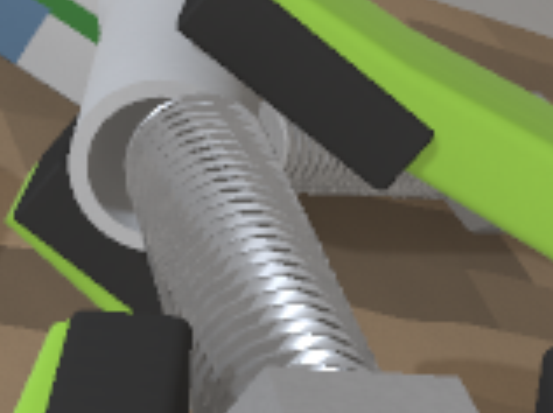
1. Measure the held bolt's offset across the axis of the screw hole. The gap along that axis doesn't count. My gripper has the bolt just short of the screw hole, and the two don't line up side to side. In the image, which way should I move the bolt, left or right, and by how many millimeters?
Left, 3 mm
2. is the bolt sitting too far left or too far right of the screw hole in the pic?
too far right
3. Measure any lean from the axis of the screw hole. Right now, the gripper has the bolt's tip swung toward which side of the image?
Left
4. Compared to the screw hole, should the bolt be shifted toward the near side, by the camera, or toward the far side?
Toward the far side, 3 mm.
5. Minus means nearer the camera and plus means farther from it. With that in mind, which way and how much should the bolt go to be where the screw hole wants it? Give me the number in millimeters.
+3 mm
